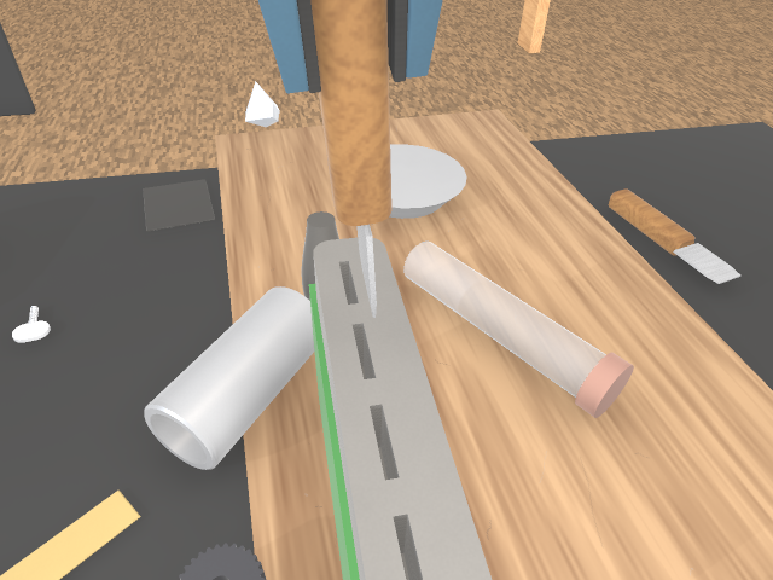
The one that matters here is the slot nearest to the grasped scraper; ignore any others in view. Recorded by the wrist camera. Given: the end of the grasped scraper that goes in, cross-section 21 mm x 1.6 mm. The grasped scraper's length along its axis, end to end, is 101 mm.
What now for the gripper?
Swing the grasped scraper's rear end 3 deg to the right and 9 deg further from the camera, pivoting on its lower end. Shift the grasped scraper 1.6 mm to the left and 11.0 mm nearer to the camera. Then slide it straight in.

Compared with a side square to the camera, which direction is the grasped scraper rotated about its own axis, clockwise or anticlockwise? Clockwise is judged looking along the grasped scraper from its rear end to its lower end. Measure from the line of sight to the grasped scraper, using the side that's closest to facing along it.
anticlockwise
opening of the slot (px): (363,349)
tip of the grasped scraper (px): (368,294)
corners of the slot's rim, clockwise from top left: (352,324), (363,323), (375,377), (363,379)
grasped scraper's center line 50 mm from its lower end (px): (358,160)
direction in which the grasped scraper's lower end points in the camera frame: [0.02, 0.63, 0.78]
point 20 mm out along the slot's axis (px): (363,301)

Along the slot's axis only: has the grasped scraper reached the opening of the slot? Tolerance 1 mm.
no
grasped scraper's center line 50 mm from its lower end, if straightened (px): (369,141)
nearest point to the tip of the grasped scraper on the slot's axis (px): (363,319)
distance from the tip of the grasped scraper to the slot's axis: 11.1 mm
